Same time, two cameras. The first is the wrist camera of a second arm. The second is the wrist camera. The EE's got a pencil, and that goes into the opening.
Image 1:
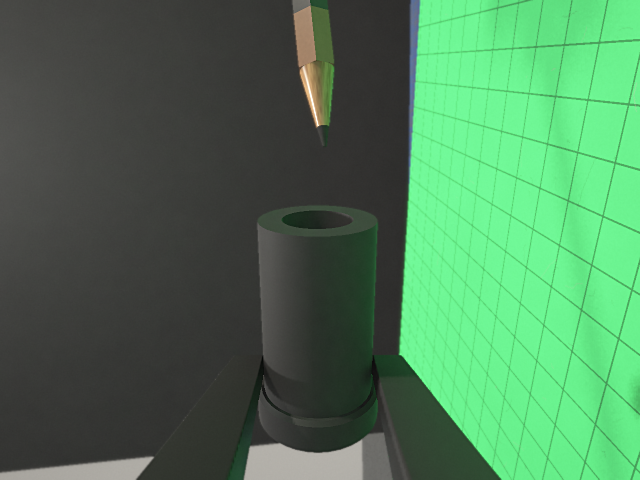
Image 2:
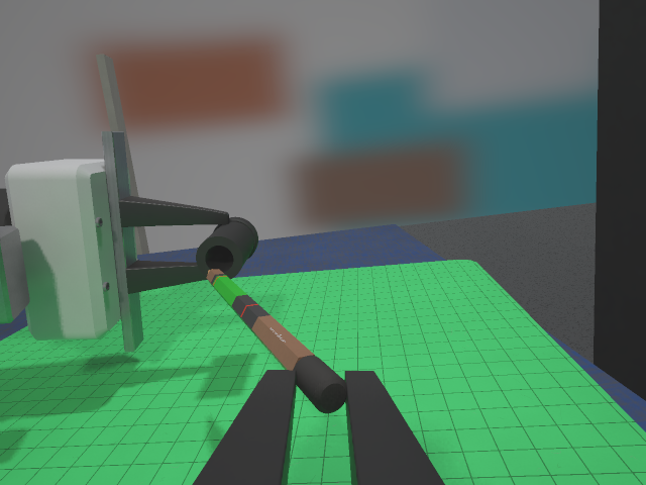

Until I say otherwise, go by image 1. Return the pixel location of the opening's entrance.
[317, 219]
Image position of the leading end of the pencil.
[324, 146]
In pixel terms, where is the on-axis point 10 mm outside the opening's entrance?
[317, 167]
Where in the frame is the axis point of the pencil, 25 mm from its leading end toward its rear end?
[311, 19]
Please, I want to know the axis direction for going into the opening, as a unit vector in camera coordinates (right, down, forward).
[0.00, 0.96, 0.29]
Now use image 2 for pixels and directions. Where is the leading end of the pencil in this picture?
[208, 270]
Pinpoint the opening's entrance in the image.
[219, 259]
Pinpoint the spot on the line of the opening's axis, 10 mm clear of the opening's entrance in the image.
[214, 265]
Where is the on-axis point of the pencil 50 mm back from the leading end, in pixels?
[233, 295]
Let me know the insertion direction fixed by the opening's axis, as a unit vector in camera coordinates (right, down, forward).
[0.00, -0.22, 0.97]
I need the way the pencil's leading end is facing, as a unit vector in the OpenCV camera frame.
[-0.41, -0.11, 0.91]
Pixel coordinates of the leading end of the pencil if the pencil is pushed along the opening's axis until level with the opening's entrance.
[216, 261]
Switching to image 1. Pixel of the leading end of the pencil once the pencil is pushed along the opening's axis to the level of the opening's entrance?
[324, 221]
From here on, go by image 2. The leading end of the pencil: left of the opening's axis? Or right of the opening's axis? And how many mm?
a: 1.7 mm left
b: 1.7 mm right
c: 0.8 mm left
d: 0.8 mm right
a
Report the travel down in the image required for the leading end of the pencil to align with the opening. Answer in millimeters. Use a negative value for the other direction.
-1.4
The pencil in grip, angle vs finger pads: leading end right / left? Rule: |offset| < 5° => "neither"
left
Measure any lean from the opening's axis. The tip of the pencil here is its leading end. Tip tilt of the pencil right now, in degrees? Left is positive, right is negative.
+24°
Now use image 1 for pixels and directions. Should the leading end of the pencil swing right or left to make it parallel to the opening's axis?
left
